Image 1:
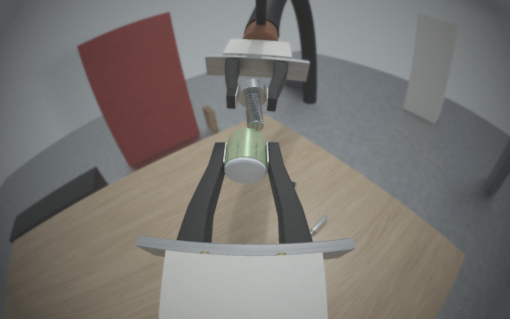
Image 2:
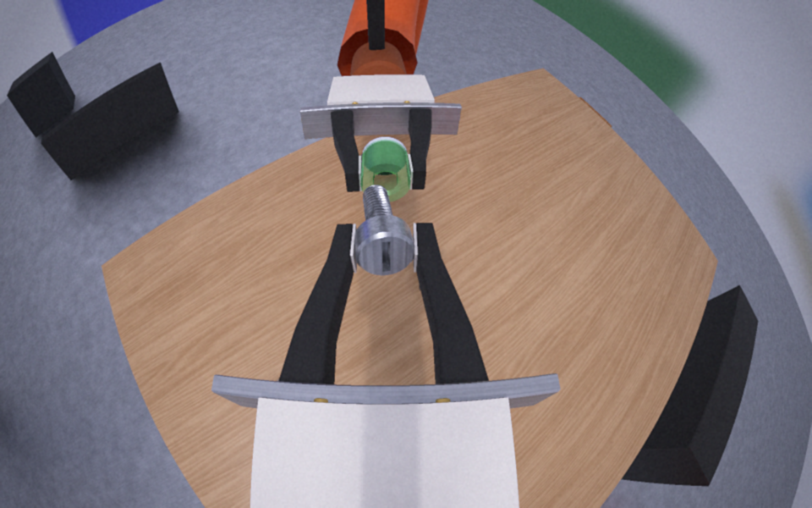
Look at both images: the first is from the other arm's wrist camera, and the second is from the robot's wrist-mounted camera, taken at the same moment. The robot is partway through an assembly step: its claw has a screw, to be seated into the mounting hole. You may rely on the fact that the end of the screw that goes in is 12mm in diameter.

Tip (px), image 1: (255, 127)
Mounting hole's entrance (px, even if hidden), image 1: (247, 141)
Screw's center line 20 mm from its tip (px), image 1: (253, 106)
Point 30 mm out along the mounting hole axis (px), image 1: (249, 112)
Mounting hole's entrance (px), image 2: (385, 183)
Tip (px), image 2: (375, 195)
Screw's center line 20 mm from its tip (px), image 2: (379, 222)
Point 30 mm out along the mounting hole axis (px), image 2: (387, 228)
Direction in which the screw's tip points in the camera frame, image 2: [-0.17, -0.70, 0.69]
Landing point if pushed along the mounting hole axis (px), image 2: (375, 179)
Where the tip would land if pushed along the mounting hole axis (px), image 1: (255, 139)

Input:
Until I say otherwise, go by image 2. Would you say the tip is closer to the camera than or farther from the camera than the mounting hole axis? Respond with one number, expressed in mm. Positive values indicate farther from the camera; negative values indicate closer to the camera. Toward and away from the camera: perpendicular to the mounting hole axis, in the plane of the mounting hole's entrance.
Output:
-3

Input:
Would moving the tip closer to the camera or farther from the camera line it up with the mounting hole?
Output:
Farther

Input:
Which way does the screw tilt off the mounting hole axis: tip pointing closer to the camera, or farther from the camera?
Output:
Farther

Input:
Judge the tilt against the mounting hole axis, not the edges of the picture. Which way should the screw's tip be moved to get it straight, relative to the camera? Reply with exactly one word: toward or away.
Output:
toward

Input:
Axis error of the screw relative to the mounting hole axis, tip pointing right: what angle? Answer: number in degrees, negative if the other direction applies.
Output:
-6.0

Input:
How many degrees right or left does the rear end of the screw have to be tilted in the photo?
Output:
6.0° left.

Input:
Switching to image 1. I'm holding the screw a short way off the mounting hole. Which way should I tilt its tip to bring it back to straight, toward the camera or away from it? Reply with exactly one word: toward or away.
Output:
toward

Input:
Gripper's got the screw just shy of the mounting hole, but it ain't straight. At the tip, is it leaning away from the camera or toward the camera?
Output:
Away
